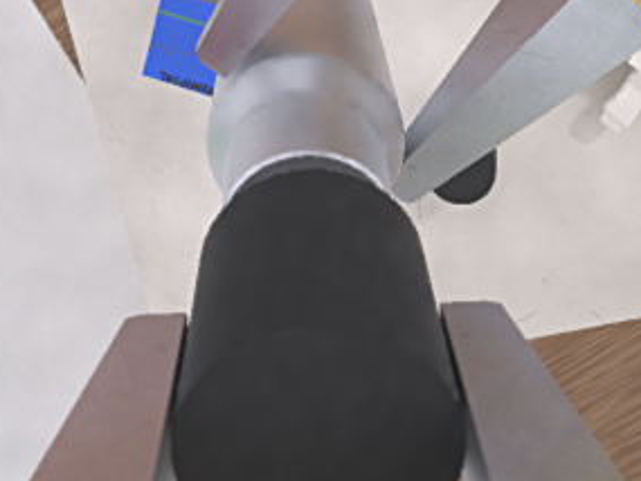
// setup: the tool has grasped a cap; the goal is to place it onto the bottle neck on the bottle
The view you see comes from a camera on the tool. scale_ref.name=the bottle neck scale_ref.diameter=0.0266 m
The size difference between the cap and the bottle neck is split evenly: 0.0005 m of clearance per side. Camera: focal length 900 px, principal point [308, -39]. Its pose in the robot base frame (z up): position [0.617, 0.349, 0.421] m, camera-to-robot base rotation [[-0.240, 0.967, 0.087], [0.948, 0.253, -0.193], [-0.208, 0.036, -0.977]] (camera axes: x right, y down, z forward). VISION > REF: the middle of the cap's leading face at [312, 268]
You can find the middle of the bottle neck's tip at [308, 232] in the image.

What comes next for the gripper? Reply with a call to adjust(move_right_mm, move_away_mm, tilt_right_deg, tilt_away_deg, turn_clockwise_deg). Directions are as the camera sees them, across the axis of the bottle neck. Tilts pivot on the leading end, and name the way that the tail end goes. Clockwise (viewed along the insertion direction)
adjust(-0.4, 0.2, 0, 0, 0)
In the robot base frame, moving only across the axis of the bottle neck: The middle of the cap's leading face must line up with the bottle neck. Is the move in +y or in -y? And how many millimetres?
-y, 0.3 mm
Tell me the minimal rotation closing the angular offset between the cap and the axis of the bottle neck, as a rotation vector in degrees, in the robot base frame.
[0, 0, 0]
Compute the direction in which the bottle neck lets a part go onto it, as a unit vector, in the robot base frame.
[-0.19, -0.27, -0.94]
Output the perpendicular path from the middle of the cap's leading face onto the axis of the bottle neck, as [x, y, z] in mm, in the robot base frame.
[0.3, -0.3, 0.0]
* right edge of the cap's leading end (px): [424, 264]
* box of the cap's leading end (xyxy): [199, 168, 424, 361]
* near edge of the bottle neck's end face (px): [305, 155]
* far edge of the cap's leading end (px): [315, 361]
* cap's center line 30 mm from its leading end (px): [318, 442]
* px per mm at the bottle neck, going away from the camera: 5.9
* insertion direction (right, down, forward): [-0.02, -0.29, 0.96]
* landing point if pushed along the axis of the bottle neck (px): [310, 231]
